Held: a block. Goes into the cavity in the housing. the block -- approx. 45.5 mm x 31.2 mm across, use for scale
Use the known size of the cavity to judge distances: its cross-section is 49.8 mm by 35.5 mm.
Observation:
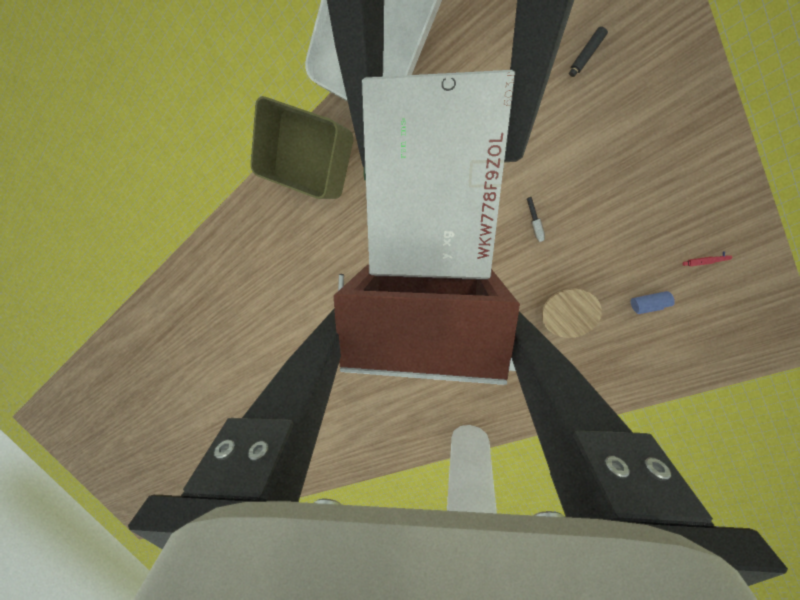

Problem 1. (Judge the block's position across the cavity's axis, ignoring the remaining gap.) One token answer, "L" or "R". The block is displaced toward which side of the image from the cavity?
R
